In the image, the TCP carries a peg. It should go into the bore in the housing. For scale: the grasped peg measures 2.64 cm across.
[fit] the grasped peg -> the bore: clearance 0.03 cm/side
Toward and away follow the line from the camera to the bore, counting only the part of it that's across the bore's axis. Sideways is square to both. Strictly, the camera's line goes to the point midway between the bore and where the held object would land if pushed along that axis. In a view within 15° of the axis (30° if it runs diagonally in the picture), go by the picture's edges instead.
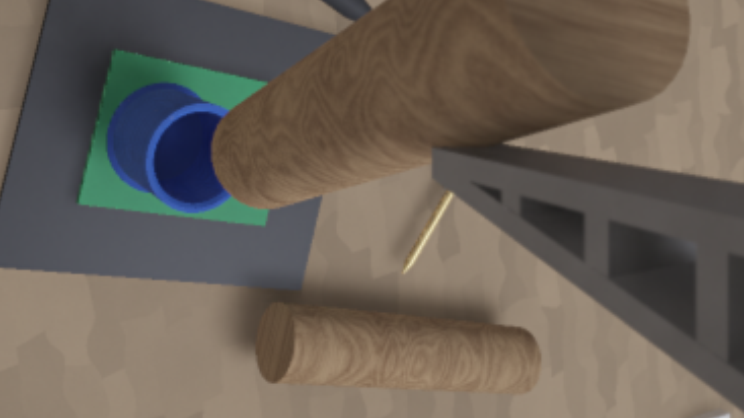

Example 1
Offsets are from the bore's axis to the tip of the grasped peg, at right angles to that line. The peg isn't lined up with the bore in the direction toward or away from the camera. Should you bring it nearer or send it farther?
Farther
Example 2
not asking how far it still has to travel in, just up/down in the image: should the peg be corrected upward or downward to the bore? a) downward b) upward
a
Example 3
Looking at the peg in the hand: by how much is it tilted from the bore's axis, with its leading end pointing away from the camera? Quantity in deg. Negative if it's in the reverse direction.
+16
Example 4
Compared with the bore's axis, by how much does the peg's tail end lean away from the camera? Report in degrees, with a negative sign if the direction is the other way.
-16
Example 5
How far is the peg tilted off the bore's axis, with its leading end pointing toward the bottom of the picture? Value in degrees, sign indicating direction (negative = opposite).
+15
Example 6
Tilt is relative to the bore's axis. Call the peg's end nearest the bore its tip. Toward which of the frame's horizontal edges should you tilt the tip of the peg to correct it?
Toward the top edge
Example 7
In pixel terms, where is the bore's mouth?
(199, 158)
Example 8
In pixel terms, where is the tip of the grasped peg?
(265, 152)
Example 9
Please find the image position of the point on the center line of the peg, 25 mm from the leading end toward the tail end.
(303, 134)
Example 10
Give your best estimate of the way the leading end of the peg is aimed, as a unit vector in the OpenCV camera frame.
[-0.39, 0.28, 0.88]
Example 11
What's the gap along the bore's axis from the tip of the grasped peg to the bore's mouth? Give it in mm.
47.2 mm
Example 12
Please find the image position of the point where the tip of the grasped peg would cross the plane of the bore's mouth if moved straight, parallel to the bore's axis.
(192, 120)
